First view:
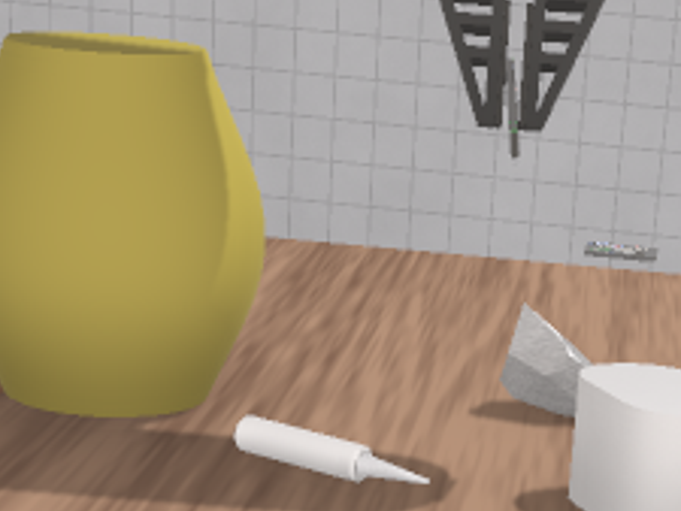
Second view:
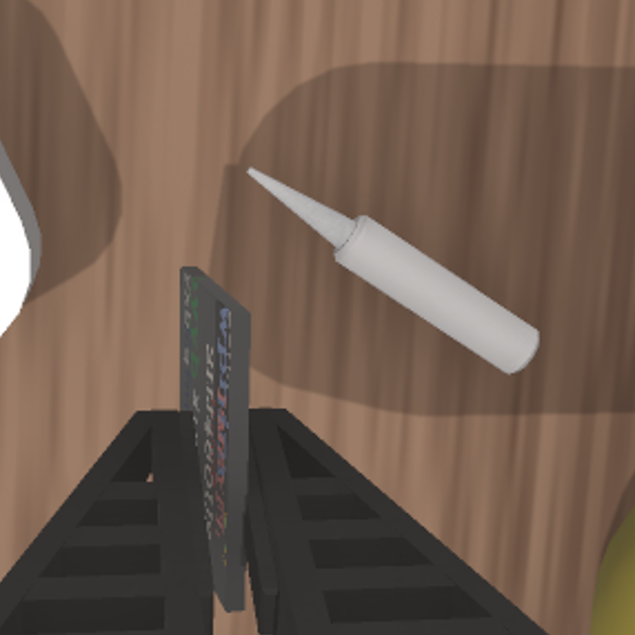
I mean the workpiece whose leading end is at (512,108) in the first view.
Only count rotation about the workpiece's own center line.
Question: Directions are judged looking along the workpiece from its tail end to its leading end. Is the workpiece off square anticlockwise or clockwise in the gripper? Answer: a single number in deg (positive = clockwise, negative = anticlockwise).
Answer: 8
